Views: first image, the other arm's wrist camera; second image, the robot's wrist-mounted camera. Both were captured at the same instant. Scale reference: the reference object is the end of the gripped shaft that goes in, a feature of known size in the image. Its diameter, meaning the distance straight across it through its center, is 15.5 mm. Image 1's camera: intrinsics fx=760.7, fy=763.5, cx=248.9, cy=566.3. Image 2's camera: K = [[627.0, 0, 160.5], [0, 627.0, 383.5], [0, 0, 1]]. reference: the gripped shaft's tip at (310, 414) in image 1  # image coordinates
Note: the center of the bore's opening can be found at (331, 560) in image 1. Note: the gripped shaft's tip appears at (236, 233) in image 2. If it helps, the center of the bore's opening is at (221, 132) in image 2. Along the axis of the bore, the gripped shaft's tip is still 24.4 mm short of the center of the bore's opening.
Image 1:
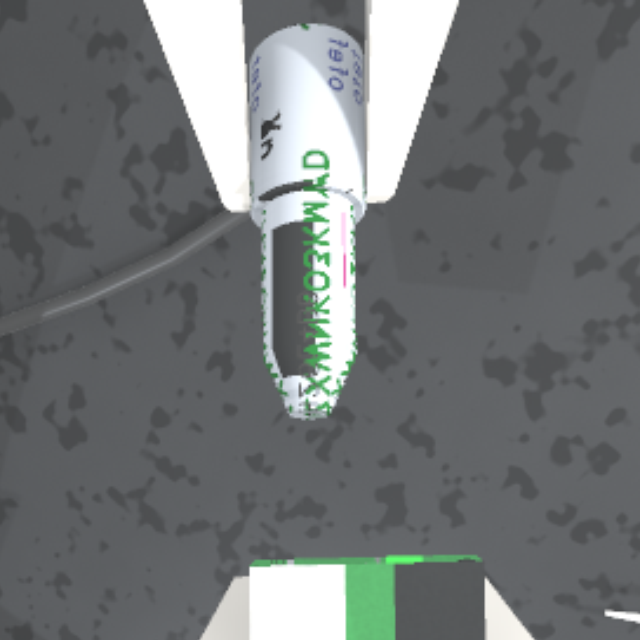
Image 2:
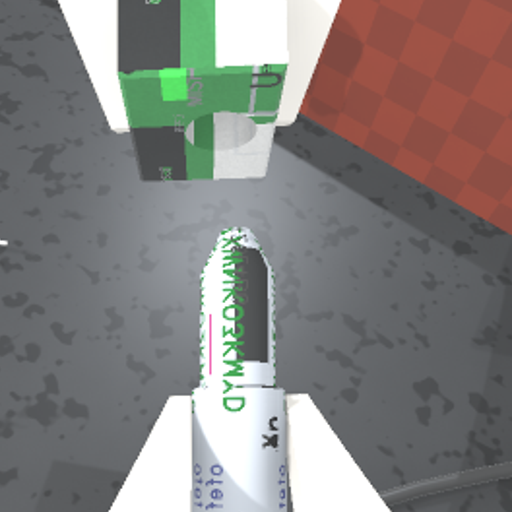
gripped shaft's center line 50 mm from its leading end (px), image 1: (306, 121)
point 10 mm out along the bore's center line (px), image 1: (329, 500)
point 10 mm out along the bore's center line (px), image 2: (221, 174)
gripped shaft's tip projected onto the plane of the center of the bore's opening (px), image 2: (234, 127)
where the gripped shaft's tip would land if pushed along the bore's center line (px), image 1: (313, 560)
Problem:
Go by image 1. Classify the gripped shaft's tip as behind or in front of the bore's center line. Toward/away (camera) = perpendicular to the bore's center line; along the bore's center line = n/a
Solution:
in front
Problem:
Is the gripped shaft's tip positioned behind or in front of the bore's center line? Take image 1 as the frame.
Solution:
in front
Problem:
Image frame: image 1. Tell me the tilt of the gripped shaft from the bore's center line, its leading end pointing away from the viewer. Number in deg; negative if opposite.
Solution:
-2
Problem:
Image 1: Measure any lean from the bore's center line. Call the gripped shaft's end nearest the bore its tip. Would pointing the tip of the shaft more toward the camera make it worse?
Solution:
Yes
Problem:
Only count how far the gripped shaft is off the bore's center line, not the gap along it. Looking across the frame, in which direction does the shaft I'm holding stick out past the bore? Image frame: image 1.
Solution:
To the left.
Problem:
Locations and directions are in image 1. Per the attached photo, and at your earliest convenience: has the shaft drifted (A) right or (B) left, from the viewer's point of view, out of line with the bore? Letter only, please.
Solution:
B
